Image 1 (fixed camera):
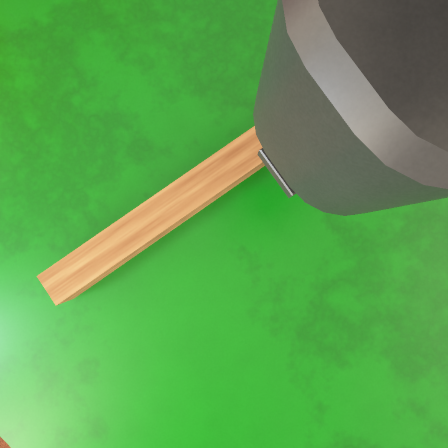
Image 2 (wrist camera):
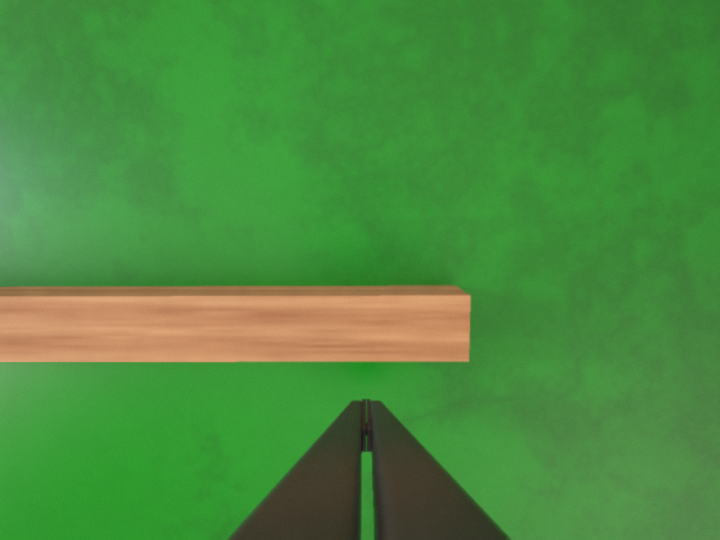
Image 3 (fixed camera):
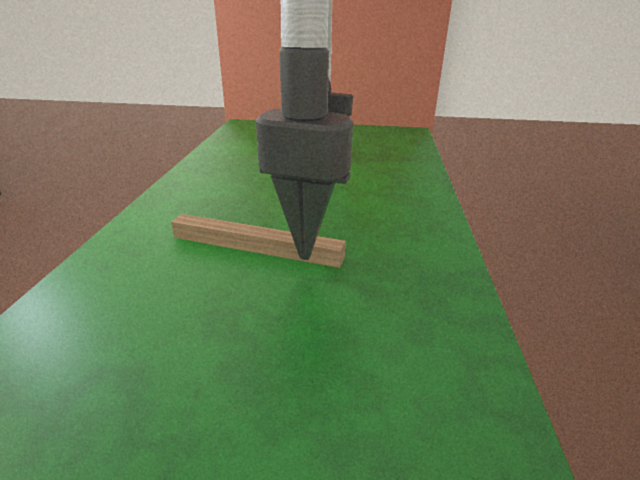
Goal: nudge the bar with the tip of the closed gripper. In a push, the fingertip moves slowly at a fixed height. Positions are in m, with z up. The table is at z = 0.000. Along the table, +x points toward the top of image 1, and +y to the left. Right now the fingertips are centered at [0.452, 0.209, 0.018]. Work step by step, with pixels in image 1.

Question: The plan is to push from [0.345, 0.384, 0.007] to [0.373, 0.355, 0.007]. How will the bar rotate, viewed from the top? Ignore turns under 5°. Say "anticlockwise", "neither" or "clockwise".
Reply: Center of mass: [187, 197]
Path: [59, 321] to [100, 282]
Looking along the push, its line passes 0.001 m left of the center of mass.
That leaves almost no lever to turn it.
Answer: neither
